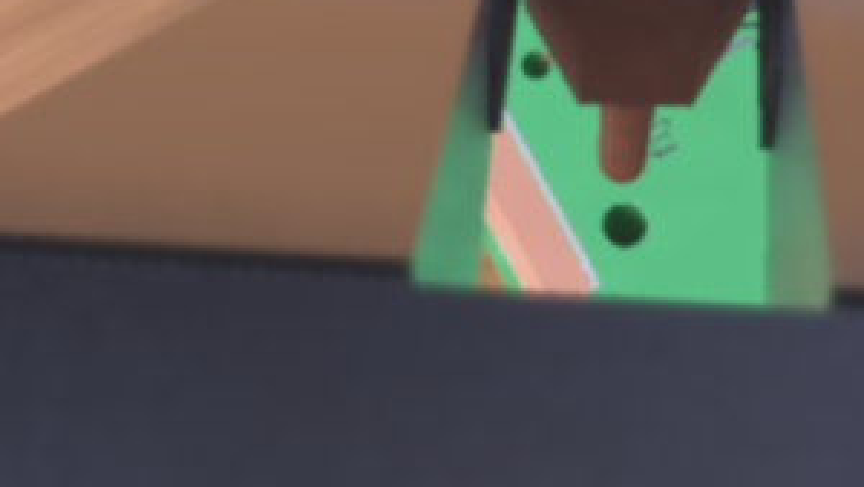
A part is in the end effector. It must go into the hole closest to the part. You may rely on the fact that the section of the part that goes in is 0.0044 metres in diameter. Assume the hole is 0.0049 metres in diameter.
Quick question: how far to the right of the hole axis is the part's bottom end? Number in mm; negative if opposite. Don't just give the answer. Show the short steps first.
Tip at x=622, y=160, hole at x=625, y=224
Gap along the axis ≈ 38.6 mm
Pushed straight in, it lands at x=616, y=244
Its miss has a component of 8.6 px to the left
Scale that way ≈ 9.26 px/mm
Offset = 8.6 / 9.26 = 0.9 mm
Final answer: -0.9
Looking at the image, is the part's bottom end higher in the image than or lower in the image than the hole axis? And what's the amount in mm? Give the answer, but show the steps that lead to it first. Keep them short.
Tip at x=622, y=160, hole at x=625, y=224
Gap along the axis ≈ 38.6 mm
Pushed straight in, it lands at x=616, y=244
Its miss has a component of 19.7 px toward the bottom of the picture
Scale that way ≈ 9.26 px/mm
Offset = 19.7 / 9.26 = 2.1 mm
Final answer: 2.1 mm lower
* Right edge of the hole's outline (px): x=647, y=224
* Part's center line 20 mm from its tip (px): x=627, y=100
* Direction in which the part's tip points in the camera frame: [-0.02, 0.38, 0.92]
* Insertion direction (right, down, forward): [-0.02, 0.38, 0.92]
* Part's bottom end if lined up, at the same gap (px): x=632, y=136
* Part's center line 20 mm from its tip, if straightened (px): x=625, y=101
